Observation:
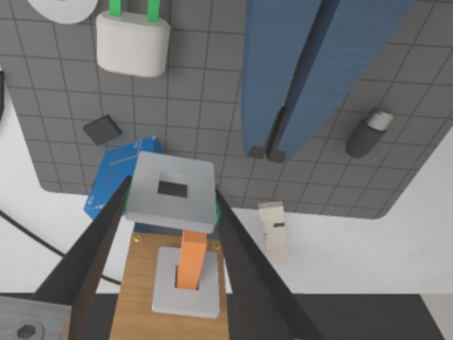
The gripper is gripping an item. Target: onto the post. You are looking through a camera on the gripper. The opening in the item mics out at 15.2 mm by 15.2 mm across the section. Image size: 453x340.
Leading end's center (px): (172, 193)
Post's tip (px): (195, 232)
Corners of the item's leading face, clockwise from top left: (138, 160), (210, 171), (213, 234), (124, 220)
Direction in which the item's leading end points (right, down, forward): [-0.15, 0.77, 0.62]
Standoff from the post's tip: 26.2 mm
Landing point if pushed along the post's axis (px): (169, 225)
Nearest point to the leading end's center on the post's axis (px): (201, 200)
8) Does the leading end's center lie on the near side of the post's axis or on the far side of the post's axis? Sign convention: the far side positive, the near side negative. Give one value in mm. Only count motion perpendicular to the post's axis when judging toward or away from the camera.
1.8
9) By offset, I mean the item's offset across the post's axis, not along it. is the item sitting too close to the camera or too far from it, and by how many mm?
too far from the camera, 1.8 mm
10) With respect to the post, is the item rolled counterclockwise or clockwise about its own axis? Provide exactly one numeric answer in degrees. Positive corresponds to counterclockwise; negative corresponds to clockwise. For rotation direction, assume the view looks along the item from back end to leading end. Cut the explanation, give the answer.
0
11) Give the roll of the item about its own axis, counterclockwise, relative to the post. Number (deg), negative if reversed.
0
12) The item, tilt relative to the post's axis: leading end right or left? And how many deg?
5 degrees left
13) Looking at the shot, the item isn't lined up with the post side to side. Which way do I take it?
Right
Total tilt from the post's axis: 5 degrees
